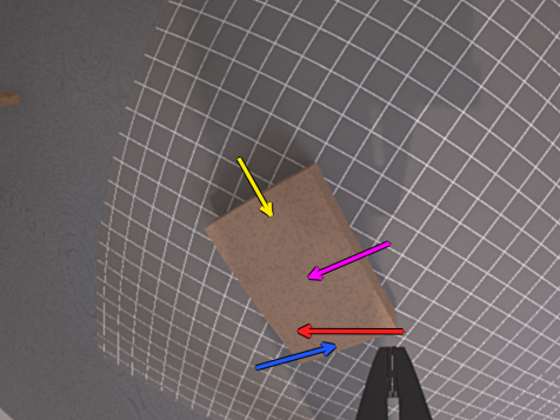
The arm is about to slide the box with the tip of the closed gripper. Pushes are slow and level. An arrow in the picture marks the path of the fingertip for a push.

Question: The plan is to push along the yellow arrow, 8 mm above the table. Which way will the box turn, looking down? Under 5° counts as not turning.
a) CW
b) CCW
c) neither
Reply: c
